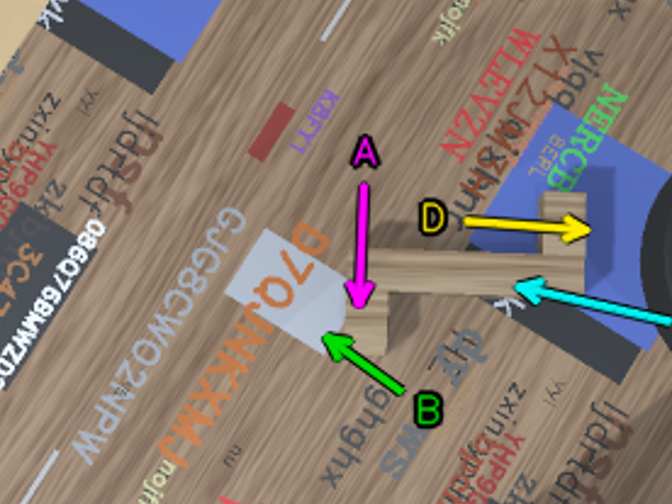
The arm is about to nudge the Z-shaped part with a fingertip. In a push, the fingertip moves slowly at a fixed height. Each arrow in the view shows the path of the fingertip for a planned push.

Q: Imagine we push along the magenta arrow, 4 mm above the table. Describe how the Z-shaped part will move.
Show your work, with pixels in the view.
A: The push goes from (363, 186) to (359, 303).
In the view, it goes mostly down.
The center of mass is at (464, 274).
The push's line passes left of the center of mass.
Pushing down, left of the center of mass, turns it counterclockwise.
Answer: It slides, and turns counterclockwise by about 25° (seen from above).
